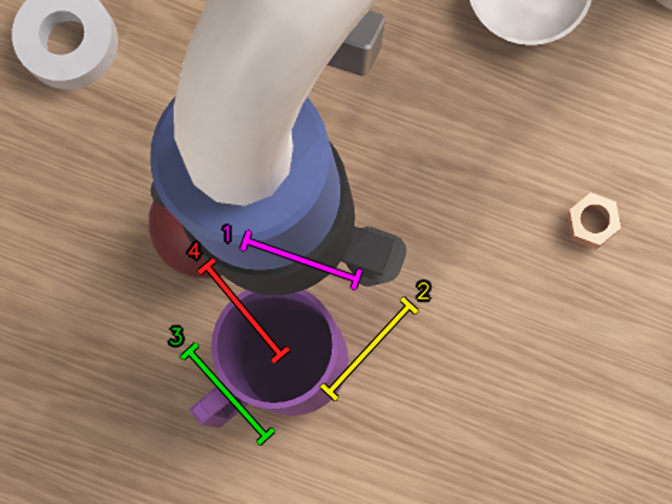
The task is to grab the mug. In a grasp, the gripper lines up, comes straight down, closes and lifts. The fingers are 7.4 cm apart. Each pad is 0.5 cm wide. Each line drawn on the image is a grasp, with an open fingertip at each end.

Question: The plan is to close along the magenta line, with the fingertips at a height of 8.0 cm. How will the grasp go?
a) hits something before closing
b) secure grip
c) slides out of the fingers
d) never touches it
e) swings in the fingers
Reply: d
